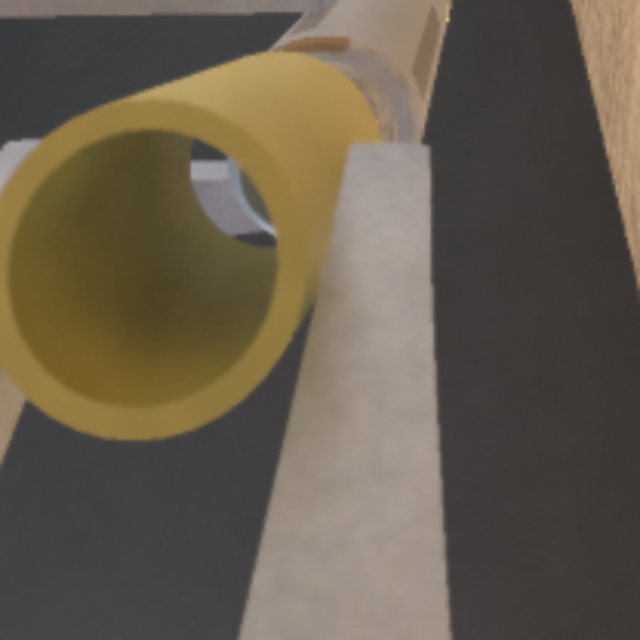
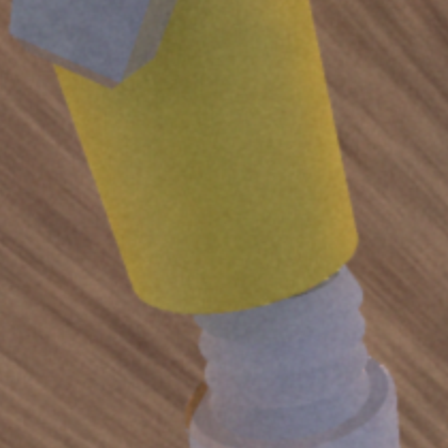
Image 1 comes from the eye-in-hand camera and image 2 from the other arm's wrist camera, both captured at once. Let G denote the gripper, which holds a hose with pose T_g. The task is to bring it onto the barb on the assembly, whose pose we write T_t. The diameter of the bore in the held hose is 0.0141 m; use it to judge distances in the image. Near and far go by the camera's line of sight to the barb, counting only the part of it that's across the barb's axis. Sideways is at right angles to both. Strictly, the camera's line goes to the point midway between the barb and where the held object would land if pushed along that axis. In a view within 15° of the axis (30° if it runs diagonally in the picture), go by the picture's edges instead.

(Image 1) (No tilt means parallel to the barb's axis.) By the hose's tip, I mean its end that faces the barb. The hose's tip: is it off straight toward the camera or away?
Away, by 5°.

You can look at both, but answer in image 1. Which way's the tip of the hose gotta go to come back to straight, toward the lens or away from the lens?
Toward

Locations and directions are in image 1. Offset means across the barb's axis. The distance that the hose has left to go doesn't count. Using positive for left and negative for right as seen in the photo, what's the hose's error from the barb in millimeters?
+2 mm

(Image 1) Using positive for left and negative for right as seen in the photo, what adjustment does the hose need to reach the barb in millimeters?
-2 mm

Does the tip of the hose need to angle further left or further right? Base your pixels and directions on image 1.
Further left
